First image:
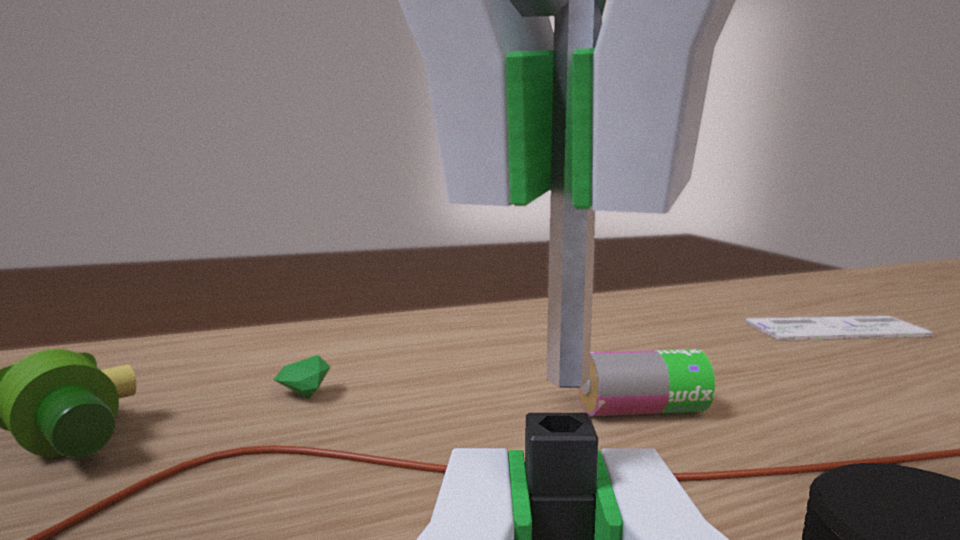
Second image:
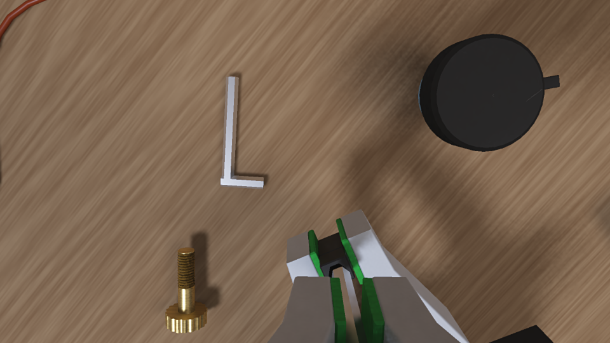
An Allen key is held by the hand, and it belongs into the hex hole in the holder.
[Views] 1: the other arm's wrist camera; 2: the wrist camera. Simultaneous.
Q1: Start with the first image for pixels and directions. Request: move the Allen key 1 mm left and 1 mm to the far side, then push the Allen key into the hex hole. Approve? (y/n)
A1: No. That move goes the wrong way. Move the Allen key 1 mm left and 1 mm to the near side. Then guide it straight in.
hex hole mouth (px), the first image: (560, 423)
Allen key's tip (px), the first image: (567, 381)
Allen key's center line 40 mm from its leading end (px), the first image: (577, 62)
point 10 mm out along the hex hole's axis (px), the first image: (562, 350)
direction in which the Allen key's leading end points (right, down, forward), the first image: [0.00, 0.98, 0.21]
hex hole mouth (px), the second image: (337, 272)
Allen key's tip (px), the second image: (340, 275)
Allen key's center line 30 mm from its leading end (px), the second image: (351, 331)
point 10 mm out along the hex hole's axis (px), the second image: (340, 286)
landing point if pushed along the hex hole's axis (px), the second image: (339, 267)
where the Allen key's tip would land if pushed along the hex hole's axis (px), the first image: (566, 419)
